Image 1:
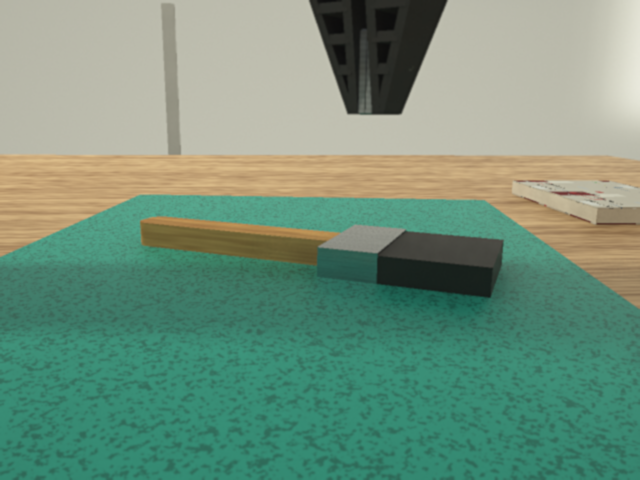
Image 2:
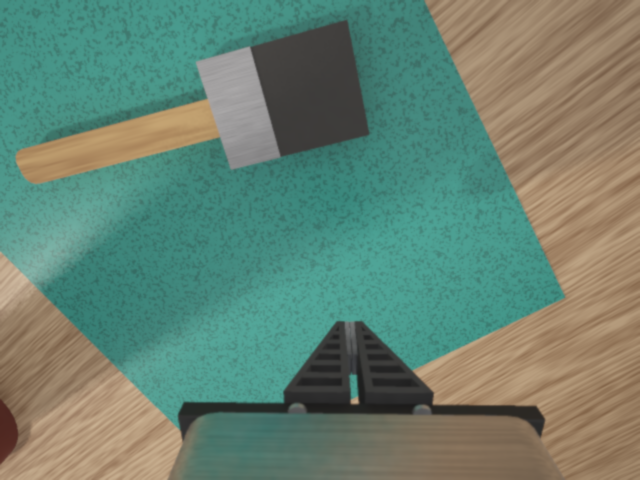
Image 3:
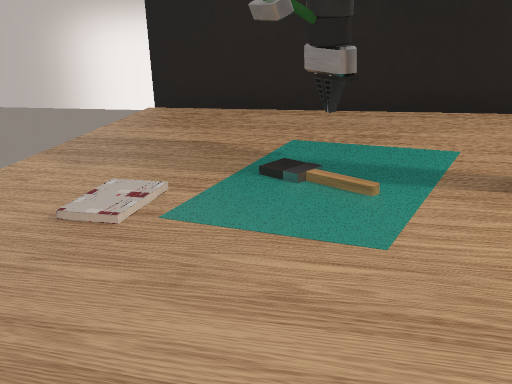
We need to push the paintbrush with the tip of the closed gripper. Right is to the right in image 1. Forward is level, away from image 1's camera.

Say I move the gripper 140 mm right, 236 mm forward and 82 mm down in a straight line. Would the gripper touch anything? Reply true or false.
true
